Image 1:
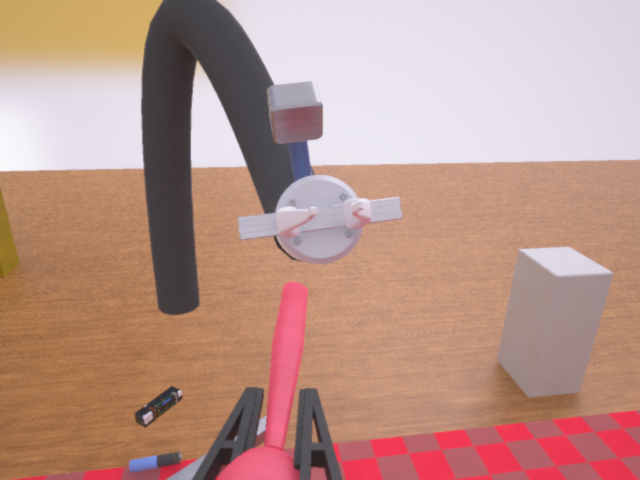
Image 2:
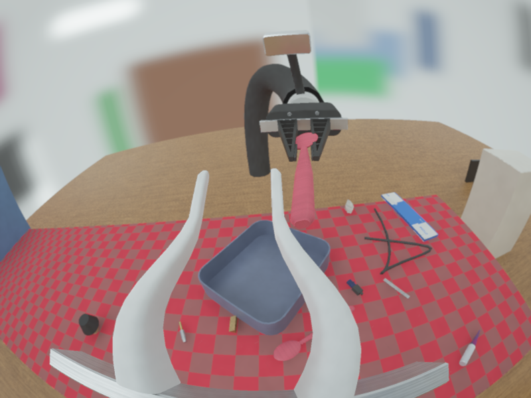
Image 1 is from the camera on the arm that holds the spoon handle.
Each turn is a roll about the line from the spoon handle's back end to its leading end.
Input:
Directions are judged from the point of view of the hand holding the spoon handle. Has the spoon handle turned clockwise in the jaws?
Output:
yes
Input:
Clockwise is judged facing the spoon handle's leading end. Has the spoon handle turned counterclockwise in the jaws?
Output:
yes
